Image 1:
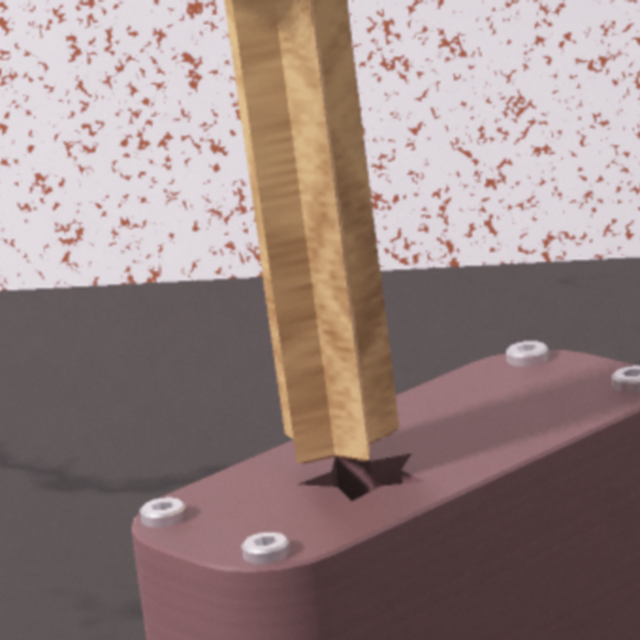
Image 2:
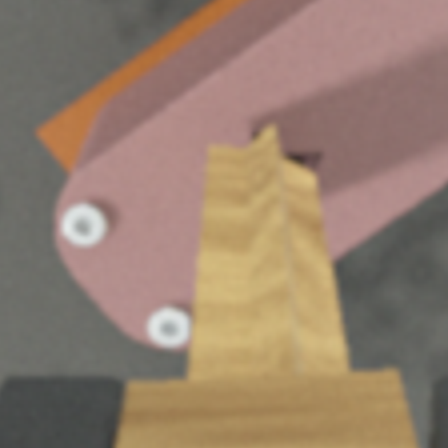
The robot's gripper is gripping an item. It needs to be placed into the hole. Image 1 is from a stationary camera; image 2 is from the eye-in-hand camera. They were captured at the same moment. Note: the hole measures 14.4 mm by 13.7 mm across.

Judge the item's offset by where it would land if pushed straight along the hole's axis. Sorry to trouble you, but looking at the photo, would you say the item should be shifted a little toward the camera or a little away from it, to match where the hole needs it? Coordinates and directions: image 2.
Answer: away

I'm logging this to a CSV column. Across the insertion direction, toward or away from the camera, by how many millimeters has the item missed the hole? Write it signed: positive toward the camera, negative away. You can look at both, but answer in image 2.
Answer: 2.7

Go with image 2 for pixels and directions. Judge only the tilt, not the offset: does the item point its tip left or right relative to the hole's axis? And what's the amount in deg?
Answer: 2° right

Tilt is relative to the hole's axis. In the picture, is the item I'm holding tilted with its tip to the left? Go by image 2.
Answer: No

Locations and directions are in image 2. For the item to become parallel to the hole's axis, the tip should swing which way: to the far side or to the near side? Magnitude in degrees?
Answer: 3° to the far side
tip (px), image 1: [340, 444]
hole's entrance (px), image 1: [364, 474]
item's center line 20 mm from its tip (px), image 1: [318, 277]
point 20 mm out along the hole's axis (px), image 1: [346, 303]
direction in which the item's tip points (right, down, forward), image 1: [0.15, 0.89, 0.44]
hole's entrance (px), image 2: [272, 186]
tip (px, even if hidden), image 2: [257, 174]
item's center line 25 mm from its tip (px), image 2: [260, 260]
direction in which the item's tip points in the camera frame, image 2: [-0.08, -0.40, 0.92]
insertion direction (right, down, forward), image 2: [-0.11, -0.33, 0.94]
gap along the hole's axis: 3.0 mm
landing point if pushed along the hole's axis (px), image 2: [256, 167]
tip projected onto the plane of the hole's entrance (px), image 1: [343, 469]

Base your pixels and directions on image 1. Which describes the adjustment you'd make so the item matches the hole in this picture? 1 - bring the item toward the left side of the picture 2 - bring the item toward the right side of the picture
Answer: 2

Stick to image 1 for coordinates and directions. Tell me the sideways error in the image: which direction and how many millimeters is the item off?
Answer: Left, 2.3 mm
